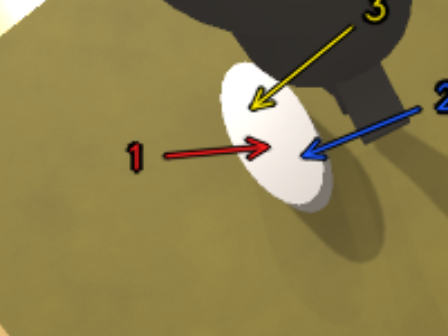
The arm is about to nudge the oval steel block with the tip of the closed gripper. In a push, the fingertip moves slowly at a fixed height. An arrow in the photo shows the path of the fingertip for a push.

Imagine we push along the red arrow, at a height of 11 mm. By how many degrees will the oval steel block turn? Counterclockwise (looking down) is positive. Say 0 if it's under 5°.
0
